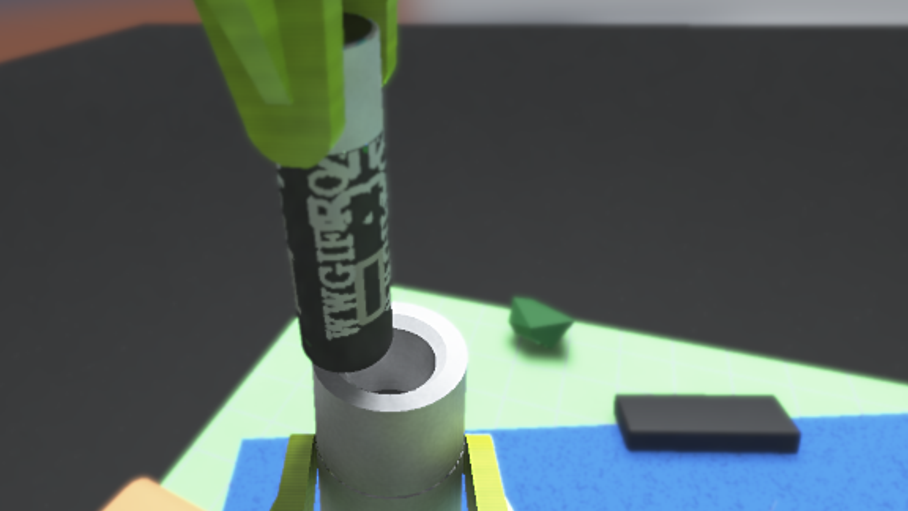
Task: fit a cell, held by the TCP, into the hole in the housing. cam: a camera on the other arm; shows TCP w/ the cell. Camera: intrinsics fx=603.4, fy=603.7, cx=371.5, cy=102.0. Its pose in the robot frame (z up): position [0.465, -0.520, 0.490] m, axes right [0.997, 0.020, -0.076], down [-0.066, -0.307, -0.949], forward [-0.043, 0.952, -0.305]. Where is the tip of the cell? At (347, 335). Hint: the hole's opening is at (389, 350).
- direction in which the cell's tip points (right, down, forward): [0.05, 0.90, 0.44]
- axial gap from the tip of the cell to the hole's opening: 3.5 mm
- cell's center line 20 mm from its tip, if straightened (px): (343, 220)
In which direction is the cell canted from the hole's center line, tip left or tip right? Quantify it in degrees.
2.1° right
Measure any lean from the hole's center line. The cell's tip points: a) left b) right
b
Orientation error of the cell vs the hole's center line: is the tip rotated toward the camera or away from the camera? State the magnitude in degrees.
8.3° away
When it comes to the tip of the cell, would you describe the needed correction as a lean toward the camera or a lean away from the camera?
Toward
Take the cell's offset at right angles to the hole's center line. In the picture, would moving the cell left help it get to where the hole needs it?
No
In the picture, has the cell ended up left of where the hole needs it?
Yes
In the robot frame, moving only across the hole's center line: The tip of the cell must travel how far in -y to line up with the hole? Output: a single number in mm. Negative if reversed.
-1.0
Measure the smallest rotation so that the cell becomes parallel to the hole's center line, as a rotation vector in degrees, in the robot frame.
[-8, 2, 1]
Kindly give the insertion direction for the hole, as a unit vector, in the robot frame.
[-0.06, 0.00, -1.00]
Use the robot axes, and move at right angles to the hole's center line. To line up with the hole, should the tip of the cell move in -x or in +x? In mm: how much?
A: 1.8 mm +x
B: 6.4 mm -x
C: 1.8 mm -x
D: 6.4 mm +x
D
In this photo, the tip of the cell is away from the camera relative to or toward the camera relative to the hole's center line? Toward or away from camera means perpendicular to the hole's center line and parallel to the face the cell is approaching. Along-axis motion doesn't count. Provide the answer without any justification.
toward
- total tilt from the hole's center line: 8.6°
